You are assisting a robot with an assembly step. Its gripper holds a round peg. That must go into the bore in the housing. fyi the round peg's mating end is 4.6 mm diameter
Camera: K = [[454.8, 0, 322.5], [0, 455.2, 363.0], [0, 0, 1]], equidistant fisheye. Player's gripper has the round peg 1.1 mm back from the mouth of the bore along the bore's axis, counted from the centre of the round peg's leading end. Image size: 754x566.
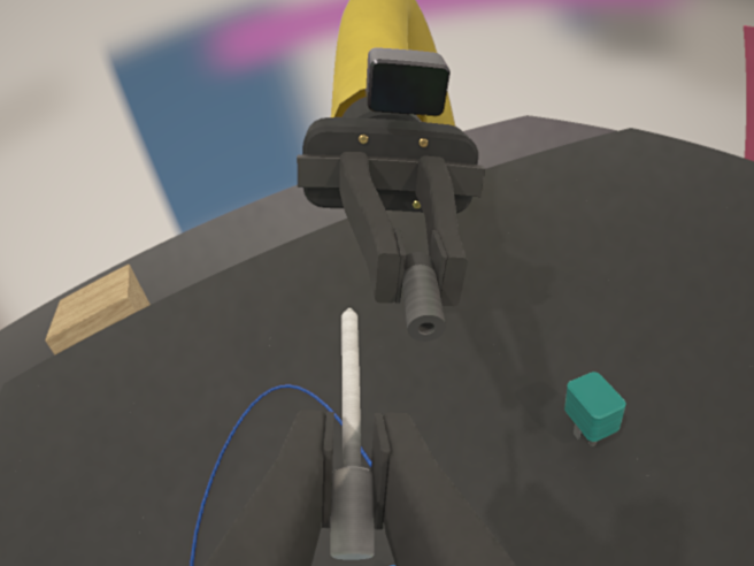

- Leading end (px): (349, 309)
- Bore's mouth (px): (426, 328)
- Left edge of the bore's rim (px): (418, 329)
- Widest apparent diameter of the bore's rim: 16 px
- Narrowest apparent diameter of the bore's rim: 11 px
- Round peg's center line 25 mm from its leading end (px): (350, 380)
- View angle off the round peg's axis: 50°
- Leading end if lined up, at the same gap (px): (427, 331)
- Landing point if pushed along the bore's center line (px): (349, 306)

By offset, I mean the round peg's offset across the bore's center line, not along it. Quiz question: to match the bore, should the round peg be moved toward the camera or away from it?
Away from it

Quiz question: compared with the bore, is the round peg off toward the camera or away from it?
Toward it

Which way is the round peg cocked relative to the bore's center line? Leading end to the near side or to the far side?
Near side

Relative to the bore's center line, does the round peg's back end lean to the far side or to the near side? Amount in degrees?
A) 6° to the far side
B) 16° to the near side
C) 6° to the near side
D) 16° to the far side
A
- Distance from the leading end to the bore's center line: 26.7 mm
